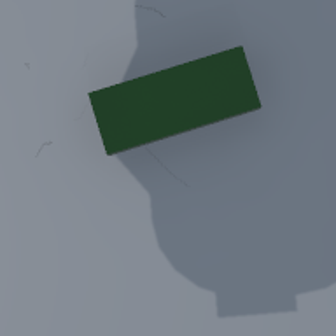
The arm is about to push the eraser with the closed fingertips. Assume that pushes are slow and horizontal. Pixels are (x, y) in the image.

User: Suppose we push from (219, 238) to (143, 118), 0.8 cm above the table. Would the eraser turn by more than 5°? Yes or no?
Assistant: Yes

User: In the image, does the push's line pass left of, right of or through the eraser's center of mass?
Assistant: Left of it
